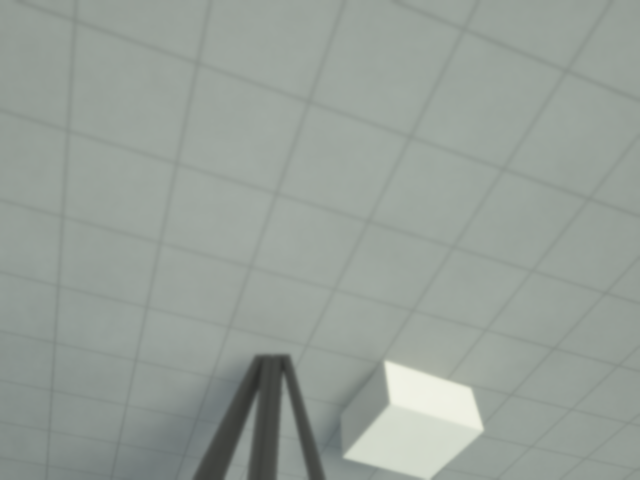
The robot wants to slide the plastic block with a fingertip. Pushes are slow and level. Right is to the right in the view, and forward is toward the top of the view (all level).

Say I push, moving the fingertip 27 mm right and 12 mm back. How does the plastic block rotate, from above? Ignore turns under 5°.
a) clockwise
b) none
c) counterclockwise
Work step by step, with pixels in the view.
The push goes from (273, 362) to (407, 399).
In the view, it goes mostly right.
The center of mass is at (407, 422).
The push's line passes above the center of mass.
Pushing right, above the center of mass, turns it clockwise.
Answer: a
